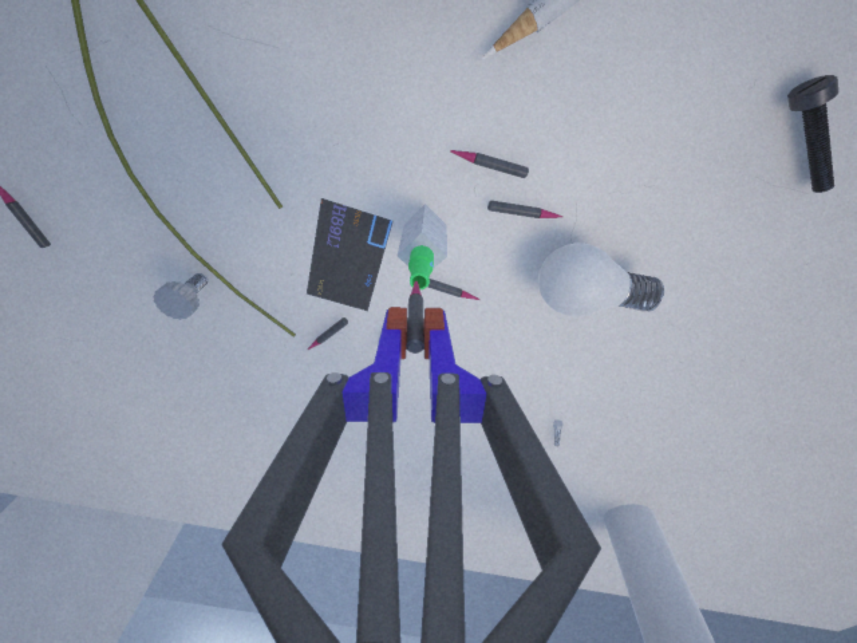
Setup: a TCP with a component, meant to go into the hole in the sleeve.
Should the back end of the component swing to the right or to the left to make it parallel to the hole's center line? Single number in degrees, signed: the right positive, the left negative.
-3.0
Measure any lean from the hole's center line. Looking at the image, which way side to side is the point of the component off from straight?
Left
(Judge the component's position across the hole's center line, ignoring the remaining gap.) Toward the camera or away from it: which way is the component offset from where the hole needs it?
Toward
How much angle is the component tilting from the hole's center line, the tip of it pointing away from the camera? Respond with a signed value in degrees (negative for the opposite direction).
+0.5
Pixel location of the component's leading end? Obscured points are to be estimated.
(416, 282)
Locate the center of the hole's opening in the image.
(419, 282)
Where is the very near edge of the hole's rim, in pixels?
(419, 275)
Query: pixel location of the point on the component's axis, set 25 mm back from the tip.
(415, 308)
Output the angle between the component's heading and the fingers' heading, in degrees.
0.0
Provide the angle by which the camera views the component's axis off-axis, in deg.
29.7
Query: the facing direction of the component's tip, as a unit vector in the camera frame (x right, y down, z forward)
[0.00, -0.56, 0.83]
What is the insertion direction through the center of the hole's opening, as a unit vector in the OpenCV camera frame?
[0.06, -0.56, 0.83]
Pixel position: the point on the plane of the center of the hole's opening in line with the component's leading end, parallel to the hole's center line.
(417, 275)
